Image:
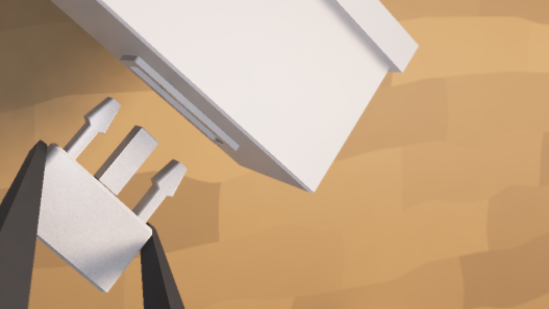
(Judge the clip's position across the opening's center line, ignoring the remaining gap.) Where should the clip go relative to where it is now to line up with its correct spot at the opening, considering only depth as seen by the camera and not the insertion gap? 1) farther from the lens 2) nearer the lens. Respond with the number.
2
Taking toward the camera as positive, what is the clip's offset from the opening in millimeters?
-5 mm
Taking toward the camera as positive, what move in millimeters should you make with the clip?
5 mm
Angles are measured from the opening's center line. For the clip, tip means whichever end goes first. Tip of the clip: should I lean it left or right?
Left.
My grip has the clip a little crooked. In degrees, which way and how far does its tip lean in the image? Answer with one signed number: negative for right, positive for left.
-4°
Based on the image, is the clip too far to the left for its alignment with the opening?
Yes
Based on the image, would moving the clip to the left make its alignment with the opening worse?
Yes
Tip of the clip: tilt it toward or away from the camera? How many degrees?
Toward, 2°
